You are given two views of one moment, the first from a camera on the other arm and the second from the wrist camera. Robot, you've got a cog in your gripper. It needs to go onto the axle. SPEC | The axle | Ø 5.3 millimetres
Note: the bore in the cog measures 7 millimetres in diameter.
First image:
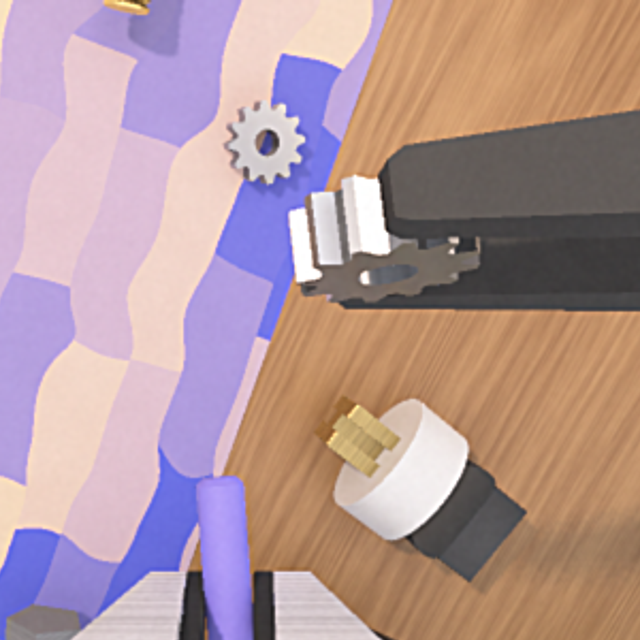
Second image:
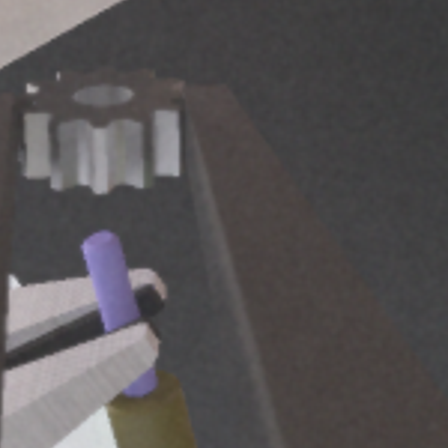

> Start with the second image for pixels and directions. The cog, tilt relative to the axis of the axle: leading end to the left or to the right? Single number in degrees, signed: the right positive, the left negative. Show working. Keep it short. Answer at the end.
Leading end at (105, 157)
10 mm back along its center line: (102, 79)
If it were straight, that would be at (85, 82)
The difference has a component of 17.3 px to the right
At about 8.42 px/mm, that's 17.3 / 8.42 = 2.1 mm
Its back end leans asin(2.1 / 10) = 12° that way, so its leading end points to the left
Answer: -12
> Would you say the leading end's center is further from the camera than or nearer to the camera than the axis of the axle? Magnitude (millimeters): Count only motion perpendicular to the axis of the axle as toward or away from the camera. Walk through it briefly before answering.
The second image: leading end at (105, 157), axle at (99, 238)
The first image: leading end at (388, 274), axle at (219, 477)
Let g be the gap along the axis, d the offset away from the second image's camera, and s the offset to the right in the second image
s ≈ 3.5 mm
In the second image it looks 9.2 mm out along the axis: 0.9 g + 0.44 d = 9.2
In the first image it looks 21.3 mm across the axis (right is positive): -0.98 d - 0.21 s = 21.3
Solving: g = 21.2 mm, d = -22.5 mm
Answer: 22.5 mm nearer
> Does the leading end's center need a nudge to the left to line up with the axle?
yes
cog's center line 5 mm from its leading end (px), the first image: (383, 232)
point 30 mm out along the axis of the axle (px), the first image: (197, 195)
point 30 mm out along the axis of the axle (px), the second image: (45, 43)
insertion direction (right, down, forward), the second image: [0.23, 0.90, 0.38]
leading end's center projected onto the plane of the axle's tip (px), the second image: (145, 306)
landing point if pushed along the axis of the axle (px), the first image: (397, 458)
